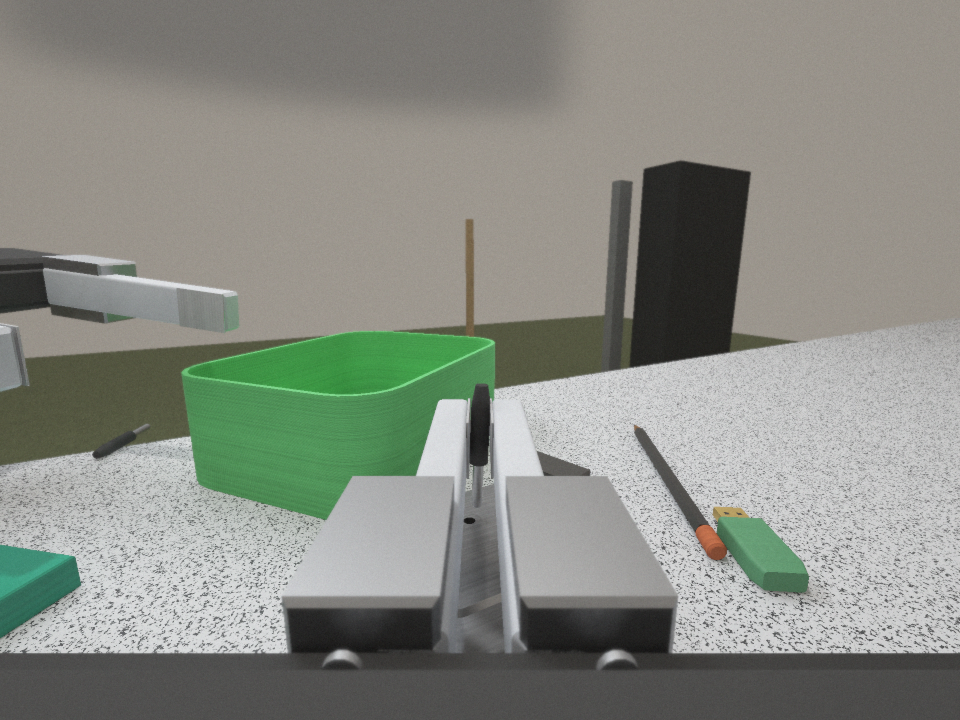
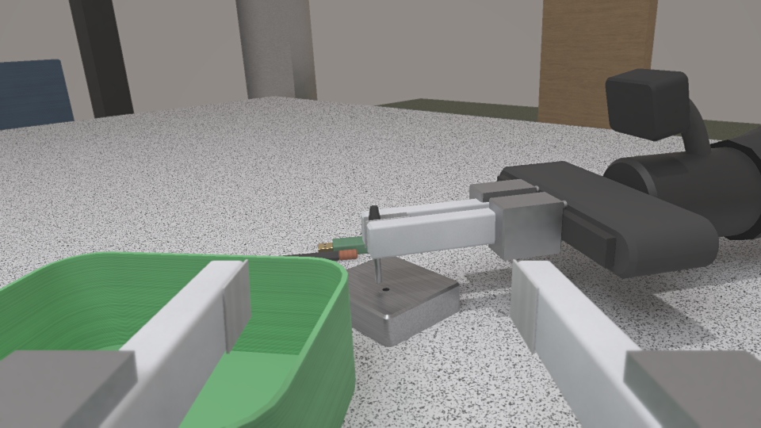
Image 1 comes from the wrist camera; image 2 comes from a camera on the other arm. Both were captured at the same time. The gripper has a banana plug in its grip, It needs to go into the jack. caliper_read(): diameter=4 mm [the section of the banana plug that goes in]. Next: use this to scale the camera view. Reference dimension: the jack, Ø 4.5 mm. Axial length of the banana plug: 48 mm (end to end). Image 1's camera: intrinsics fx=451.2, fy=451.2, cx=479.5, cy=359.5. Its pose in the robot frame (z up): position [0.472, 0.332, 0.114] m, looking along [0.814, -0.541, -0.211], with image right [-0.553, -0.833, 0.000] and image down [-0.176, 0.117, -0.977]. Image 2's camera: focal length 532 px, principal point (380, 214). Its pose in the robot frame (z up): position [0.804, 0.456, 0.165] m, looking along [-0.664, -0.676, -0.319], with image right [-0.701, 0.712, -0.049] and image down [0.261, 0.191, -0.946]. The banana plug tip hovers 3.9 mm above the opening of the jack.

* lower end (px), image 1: (476, 506)
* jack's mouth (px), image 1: (469, 520)
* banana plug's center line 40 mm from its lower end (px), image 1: (481, 405)
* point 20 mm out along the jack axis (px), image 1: (469, 471)
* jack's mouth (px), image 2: (386, 289)
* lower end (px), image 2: (378, 282)
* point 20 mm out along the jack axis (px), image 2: (384, 259)
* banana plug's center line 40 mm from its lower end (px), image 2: (374, 219)
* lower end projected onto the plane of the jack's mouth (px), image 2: (378, 288)
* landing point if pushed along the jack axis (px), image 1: (476, 515)
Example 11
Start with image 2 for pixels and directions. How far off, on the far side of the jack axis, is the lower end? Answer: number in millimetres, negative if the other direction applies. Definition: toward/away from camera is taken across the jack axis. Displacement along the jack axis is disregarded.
2
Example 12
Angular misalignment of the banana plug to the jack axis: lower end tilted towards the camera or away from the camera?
towards
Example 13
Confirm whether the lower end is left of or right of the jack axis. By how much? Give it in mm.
left, 4 mm
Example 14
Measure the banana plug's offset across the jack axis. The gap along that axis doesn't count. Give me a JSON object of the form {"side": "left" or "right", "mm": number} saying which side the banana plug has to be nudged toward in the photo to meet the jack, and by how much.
{"side": "right", "mm": 4}
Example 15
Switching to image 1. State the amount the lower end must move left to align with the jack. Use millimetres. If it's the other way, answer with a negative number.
3
